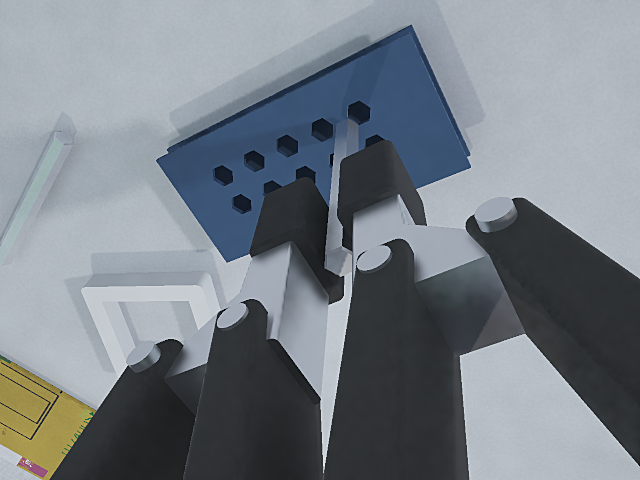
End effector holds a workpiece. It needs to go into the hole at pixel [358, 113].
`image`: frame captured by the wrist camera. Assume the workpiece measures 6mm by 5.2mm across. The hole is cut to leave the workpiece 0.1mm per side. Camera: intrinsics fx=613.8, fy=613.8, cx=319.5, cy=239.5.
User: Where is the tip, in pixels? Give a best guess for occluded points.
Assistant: (347, 129)

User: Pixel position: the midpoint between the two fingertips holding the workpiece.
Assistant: (343, 201)

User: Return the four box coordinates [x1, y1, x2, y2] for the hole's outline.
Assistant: [347, 101, 370, 125]

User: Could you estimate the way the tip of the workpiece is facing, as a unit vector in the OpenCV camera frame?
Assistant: [0.06, -0.53, 0.84]

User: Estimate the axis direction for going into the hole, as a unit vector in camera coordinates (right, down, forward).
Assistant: [0.18, -0.52, 0.83]

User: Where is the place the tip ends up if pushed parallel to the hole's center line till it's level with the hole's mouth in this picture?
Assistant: (348, 125)

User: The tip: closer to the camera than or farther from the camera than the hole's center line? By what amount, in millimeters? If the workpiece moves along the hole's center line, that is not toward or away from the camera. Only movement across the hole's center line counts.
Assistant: 4 mm farther

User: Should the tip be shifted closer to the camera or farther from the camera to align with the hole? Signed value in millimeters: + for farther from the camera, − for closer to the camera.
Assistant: -4

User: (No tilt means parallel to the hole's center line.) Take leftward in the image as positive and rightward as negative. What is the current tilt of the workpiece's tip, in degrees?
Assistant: 7.1°

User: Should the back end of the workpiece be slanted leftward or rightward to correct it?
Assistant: It should be slanted leftward.

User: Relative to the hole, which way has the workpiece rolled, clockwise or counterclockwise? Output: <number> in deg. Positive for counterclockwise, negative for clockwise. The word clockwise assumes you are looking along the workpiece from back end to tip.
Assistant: -0.7
